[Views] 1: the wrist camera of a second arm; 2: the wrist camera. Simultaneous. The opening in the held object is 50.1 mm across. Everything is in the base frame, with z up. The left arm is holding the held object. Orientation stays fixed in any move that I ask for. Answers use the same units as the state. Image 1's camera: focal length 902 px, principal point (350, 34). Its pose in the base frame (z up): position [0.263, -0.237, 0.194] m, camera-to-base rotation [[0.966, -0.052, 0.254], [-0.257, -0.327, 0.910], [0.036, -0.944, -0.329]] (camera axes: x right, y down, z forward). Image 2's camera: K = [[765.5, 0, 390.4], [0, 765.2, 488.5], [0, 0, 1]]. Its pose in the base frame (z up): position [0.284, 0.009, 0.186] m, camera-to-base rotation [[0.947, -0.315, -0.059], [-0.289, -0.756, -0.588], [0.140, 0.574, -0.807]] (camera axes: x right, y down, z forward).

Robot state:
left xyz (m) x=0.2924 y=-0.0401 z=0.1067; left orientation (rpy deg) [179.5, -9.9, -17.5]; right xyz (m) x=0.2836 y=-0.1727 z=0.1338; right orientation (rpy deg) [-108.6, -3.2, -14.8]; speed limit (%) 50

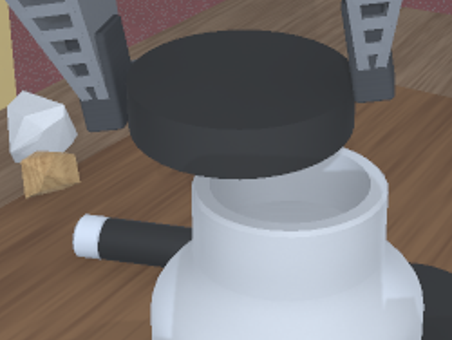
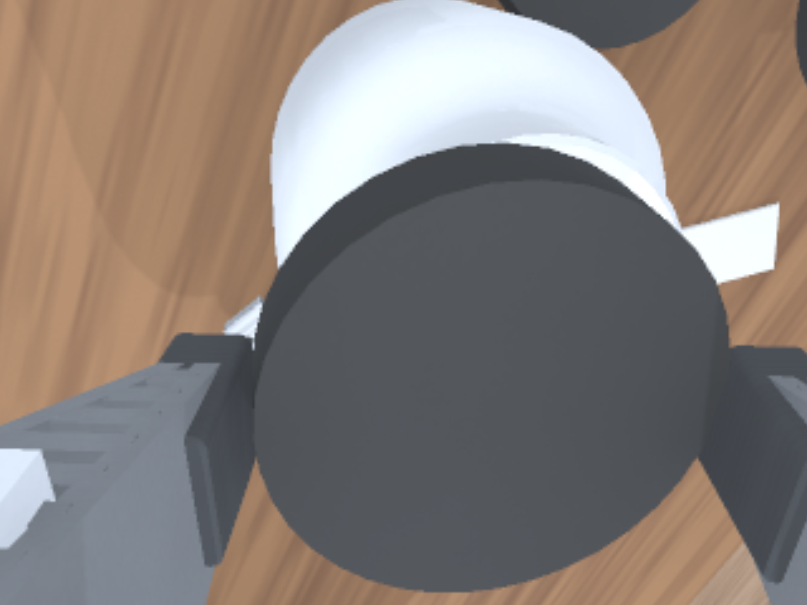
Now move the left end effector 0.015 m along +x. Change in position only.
x=0.0150 y=0.0000 z=0.0000
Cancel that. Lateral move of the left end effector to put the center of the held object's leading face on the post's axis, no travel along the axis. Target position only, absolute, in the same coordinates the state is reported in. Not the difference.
x=0.3035 y=-0.0438 z=0.1067
